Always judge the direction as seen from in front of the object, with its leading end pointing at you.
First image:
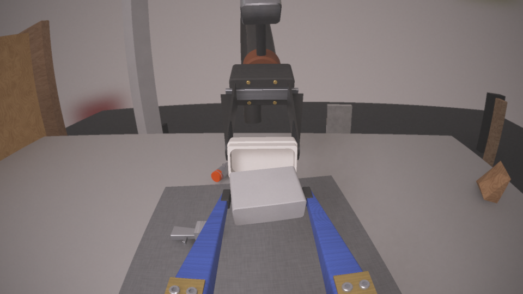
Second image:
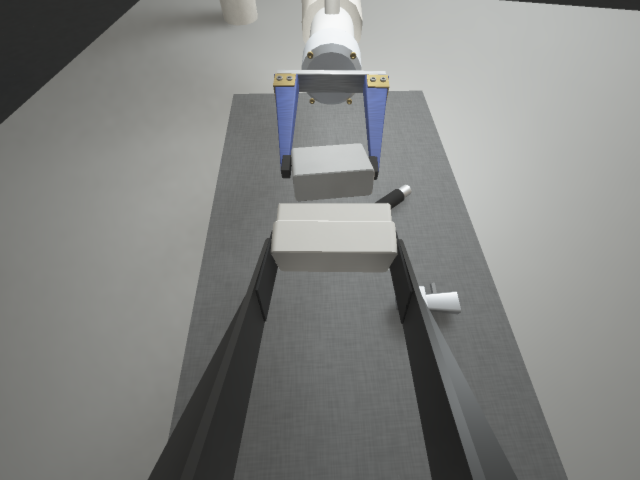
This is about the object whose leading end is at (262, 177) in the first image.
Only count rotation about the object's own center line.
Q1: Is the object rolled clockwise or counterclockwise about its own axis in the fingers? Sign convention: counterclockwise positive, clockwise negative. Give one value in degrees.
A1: 2
